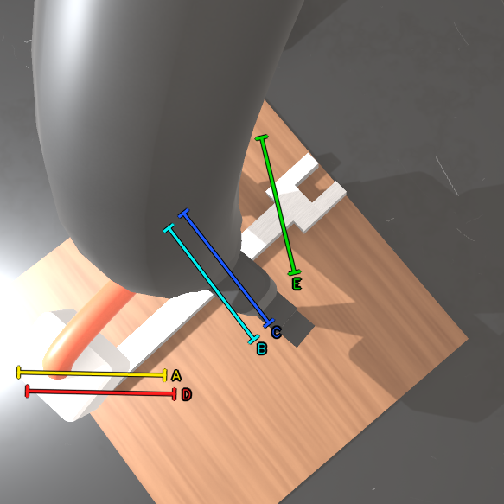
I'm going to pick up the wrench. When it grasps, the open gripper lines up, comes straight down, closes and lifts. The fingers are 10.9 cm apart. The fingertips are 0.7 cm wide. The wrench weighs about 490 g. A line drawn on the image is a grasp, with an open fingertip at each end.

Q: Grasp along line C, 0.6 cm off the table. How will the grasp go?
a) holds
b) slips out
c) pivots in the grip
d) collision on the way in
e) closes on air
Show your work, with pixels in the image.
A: Open fingertips: (183, 213) and (268, 323)
Way in: clear.
The fingers overlap it by 0.6 cm from their tips.
Width at the pads: 2.0 cm
Once gripped, the pads press on it about 5° from head-on.
Weight: about 490 g
Center of mass: (226, 267), 0.1 cm horizontally from the middle of where it's gripped
The pads can hold that.
Answer: a
